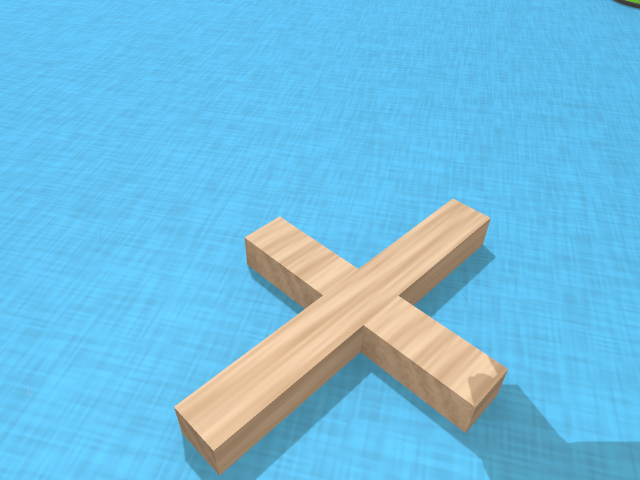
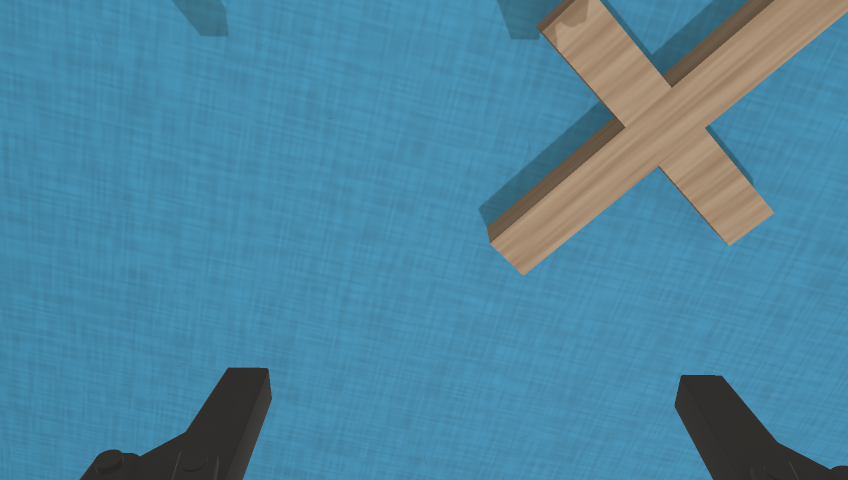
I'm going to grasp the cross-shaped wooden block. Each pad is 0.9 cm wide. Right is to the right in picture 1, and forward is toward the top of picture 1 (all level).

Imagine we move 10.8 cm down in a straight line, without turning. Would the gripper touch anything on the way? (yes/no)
yes
